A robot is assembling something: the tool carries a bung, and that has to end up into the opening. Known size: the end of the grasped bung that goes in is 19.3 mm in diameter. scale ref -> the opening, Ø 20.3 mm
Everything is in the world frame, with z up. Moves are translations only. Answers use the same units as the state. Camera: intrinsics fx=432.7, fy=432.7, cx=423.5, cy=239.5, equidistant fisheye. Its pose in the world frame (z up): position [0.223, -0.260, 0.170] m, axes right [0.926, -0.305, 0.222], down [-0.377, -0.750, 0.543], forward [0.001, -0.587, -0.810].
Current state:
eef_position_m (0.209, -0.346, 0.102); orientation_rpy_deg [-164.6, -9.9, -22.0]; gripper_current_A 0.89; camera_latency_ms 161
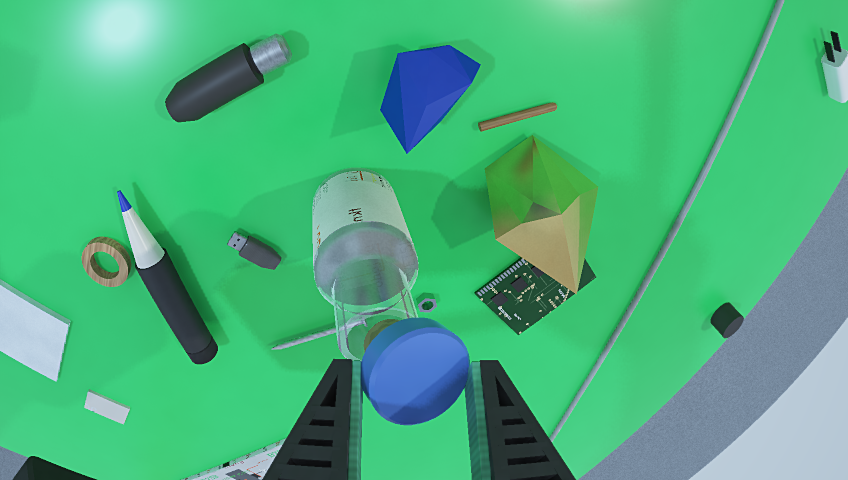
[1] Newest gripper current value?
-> 0.89 A

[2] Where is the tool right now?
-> (0.209, -0.346, 0.102)
